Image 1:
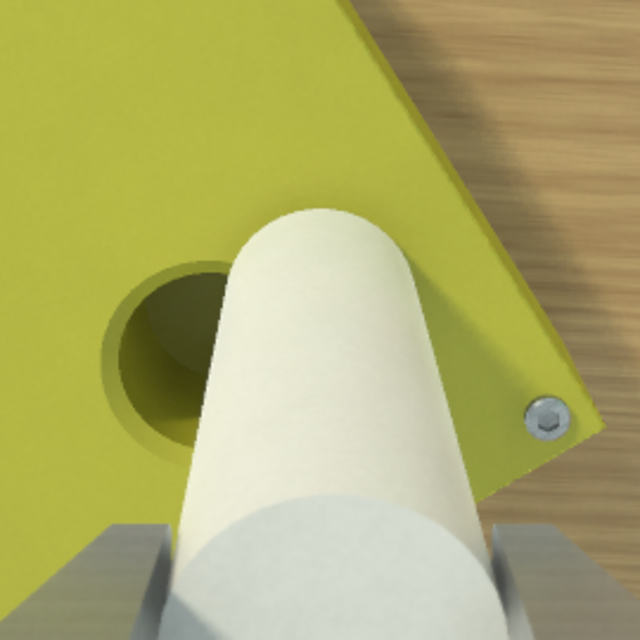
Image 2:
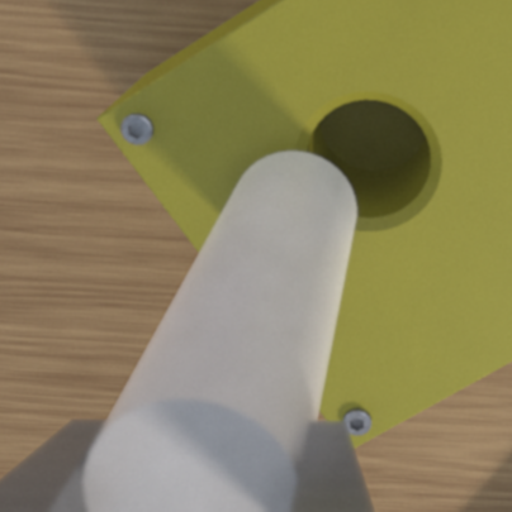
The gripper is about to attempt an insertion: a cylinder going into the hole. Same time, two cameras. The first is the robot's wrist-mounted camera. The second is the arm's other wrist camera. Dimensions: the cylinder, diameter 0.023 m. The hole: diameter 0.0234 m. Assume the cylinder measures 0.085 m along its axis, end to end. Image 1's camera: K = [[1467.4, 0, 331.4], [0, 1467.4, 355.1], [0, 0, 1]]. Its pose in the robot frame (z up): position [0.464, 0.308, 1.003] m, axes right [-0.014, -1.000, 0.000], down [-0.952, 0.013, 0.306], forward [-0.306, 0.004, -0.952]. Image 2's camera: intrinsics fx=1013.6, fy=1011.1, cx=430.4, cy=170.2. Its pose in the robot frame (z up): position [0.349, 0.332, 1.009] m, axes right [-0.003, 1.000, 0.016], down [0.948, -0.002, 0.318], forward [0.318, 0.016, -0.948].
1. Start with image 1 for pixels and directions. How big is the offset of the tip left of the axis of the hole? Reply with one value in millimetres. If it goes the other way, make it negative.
-12.1
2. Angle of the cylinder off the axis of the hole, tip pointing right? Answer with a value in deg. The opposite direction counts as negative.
-1.0
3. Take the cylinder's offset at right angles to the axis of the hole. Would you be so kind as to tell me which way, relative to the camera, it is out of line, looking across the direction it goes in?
Toward the camera
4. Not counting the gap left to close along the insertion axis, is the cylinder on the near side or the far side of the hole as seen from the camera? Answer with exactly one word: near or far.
near
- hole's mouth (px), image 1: (210, 368)
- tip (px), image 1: (320, 302)
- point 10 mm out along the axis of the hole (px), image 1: (204, 395)
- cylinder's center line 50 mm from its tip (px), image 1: (326, 456)
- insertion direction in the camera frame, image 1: [0.00, -0.31, 0.95]
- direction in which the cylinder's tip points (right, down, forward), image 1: [-0.02, -0.31, 0.95]
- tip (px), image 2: (294, 209)
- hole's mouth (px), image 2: (368, 163)
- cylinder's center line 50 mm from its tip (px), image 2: (248, 336)
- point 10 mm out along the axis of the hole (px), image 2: (365, 180)
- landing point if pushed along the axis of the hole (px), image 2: (295, 207)
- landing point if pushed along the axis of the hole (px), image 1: (320, 299)
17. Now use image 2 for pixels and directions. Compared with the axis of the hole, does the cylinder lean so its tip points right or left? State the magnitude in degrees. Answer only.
right, 0.9°
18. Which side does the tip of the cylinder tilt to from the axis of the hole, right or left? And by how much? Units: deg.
right, 0.9°
